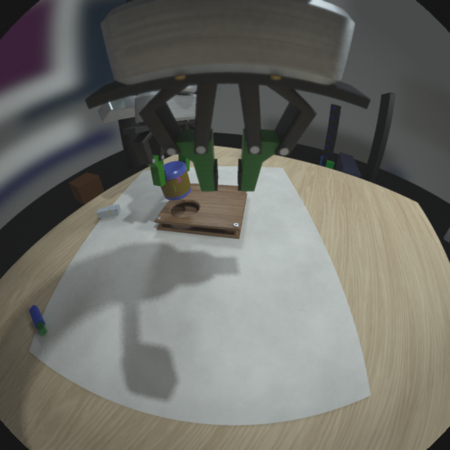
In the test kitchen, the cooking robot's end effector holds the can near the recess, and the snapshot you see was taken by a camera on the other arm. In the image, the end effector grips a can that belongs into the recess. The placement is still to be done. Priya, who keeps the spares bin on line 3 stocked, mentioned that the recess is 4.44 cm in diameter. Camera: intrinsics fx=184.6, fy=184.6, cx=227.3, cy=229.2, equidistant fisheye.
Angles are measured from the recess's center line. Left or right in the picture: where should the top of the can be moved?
Right
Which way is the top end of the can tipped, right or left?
It's tipped left.
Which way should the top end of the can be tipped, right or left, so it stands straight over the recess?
It should be tipped right.
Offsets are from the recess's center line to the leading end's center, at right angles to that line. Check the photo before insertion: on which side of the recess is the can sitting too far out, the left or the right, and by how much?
The left, 5.2 mm
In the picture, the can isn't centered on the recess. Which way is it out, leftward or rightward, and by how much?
Leftward, 5.2 mm
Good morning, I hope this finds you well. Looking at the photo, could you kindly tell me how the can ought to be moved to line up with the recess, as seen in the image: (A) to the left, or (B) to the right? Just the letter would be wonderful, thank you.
B
